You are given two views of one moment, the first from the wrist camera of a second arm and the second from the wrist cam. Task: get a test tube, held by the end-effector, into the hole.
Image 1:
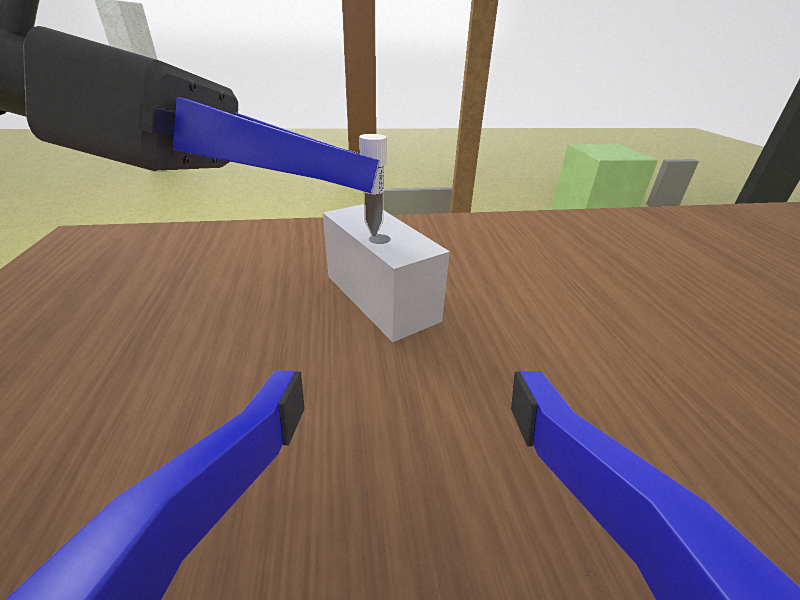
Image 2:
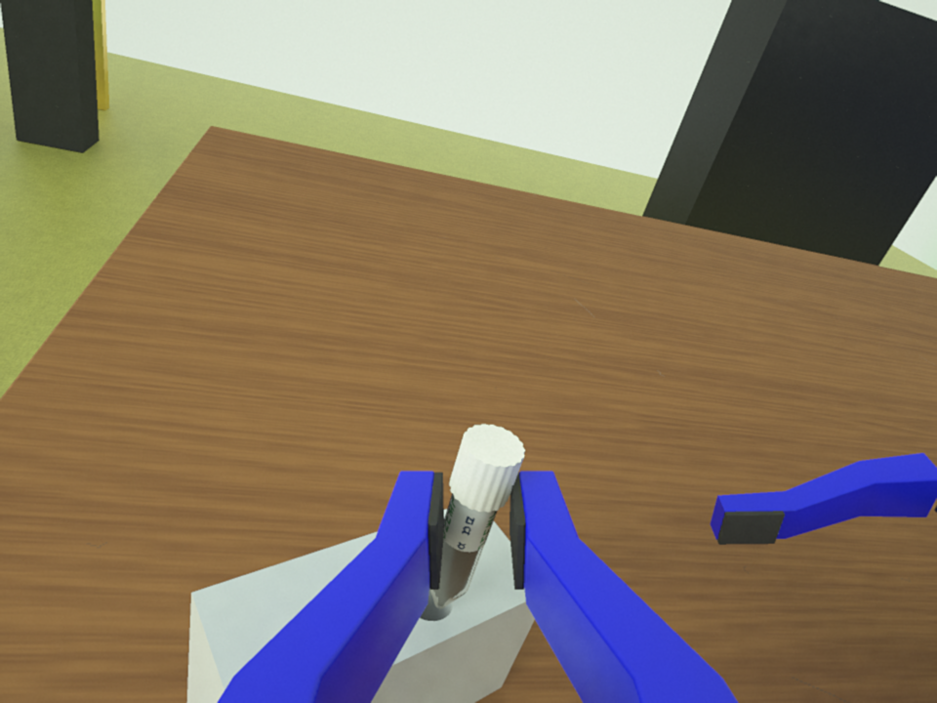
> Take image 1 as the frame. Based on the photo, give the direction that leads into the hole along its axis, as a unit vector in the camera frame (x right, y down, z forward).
[-0.03, 0.83, 0.56]
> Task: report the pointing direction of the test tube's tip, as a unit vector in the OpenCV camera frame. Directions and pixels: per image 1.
[-0.03, 0.84, 0.55]
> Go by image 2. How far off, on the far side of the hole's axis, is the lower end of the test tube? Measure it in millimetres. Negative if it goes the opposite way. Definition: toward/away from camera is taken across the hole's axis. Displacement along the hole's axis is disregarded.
-3
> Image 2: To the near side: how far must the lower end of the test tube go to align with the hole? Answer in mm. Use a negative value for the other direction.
-3
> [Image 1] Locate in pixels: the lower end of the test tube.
(374, 236)
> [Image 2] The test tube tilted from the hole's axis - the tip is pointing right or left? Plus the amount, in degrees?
1° right
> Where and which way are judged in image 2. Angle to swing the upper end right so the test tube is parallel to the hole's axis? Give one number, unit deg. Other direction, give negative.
1
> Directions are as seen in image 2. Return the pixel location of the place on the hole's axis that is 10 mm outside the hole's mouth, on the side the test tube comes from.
(437, 577)
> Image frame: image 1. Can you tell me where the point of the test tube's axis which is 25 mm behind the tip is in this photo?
(373, 199)
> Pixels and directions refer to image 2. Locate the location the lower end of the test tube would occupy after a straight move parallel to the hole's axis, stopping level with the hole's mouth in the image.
(437, 610)
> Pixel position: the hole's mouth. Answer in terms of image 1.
(379, 239)
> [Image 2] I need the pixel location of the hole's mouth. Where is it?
(429, 598)
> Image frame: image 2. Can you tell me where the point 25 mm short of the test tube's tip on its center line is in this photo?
(459, 546)
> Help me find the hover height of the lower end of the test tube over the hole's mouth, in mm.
3
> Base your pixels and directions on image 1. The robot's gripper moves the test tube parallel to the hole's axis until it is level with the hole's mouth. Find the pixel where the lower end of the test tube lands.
(374, 240)
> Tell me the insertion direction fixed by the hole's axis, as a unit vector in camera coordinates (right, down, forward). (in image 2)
[-0.25, 0.83, 0.50]
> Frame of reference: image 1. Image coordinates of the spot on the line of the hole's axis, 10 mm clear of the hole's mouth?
(379, 224)
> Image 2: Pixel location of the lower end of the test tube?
(440, 604)
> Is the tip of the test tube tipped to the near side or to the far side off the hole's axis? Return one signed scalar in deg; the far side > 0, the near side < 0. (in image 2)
0
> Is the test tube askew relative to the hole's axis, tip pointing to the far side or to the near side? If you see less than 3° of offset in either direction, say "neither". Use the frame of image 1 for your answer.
neither
